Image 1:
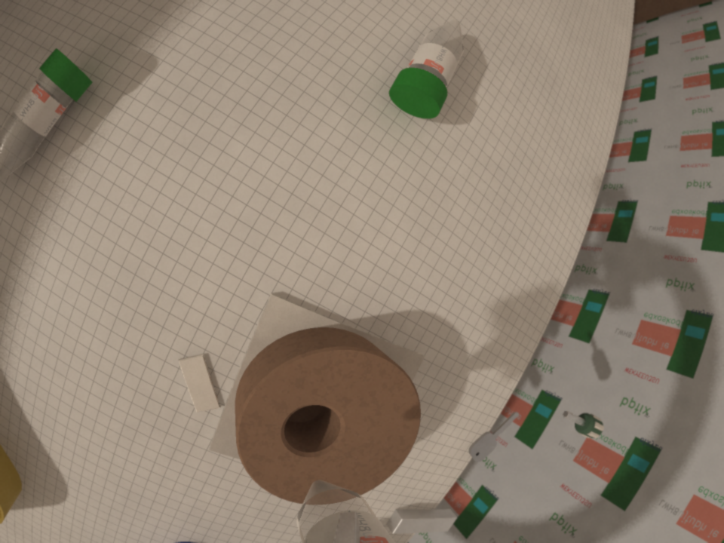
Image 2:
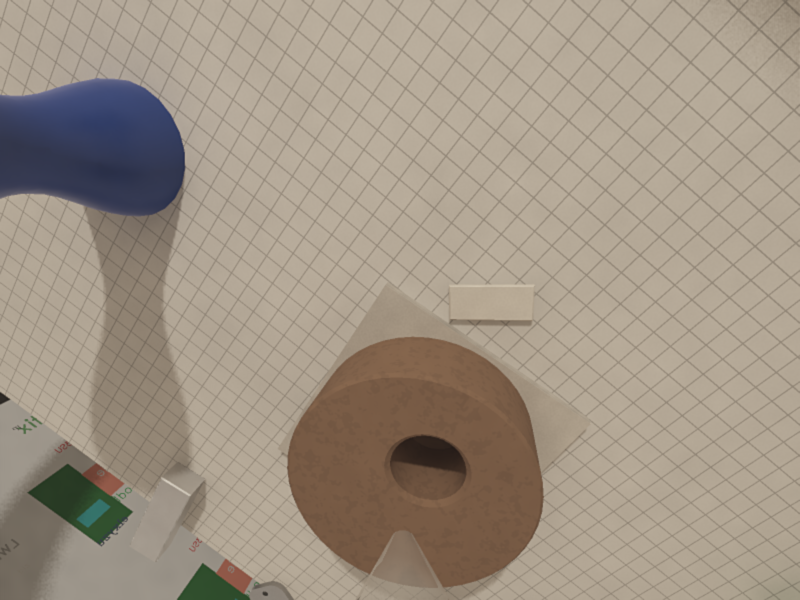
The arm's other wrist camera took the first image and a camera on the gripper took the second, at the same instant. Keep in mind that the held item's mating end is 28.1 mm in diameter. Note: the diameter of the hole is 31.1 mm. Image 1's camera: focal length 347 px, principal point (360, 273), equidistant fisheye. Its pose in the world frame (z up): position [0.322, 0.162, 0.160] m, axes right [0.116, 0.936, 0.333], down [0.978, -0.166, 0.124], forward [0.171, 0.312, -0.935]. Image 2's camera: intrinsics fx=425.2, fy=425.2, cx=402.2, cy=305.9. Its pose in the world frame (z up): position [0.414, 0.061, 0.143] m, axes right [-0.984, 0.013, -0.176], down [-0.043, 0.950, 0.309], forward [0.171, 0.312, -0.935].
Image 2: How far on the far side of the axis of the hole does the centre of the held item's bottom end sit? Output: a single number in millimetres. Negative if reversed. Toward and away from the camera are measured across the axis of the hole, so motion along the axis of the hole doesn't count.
-6.8
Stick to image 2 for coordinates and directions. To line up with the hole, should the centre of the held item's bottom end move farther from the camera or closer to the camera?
farther
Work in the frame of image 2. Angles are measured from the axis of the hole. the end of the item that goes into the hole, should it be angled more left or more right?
right
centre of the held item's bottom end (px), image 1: (319, 486)
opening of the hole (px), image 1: (313, 431)
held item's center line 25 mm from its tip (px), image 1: (333, 518)
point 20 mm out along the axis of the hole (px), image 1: (322, 452)
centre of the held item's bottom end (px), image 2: (402, 539)
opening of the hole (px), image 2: (427, 471)
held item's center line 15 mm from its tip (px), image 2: (402, 585)
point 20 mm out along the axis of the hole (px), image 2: (420, 509)
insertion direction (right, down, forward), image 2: [0.18, -0.31, 0.93]
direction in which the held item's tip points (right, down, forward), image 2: [0.00, -0.33, 0.95]
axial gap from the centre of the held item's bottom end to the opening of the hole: 40.1 mm
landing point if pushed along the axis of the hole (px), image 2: (420, 455)
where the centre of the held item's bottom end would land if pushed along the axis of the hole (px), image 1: (301, 438)
